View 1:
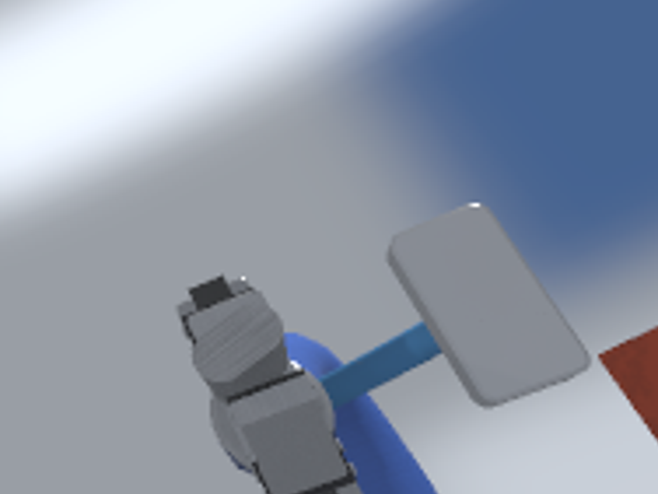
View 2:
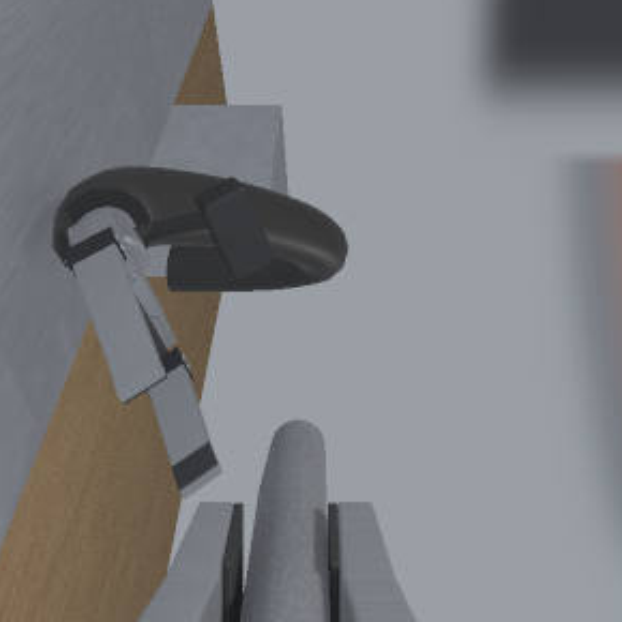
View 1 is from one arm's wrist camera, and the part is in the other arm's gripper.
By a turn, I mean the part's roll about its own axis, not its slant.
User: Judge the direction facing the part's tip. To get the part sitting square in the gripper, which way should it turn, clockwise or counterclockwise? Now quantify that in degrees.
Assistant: Clockwise, 15°
